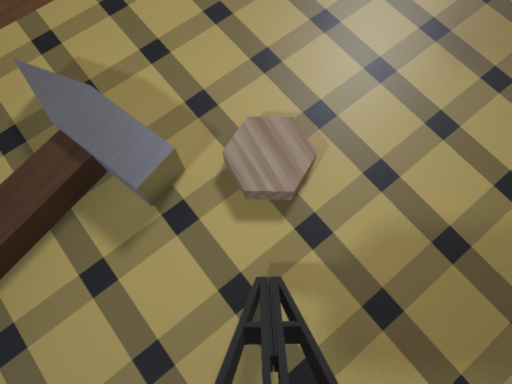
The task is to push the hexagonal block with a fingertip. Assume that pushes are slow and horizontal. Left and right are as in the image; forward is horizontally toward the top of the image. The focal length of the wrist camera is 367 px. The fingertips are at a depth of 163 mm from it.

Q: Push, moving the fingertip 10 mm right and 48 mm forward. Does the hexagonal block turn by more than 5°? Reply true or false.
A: true

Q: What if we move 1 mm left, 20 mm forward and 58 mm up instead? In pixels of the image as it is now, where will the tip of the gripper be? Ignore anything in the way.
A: (269, 198)

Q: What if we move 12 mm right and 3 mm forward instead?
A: (294, 277)
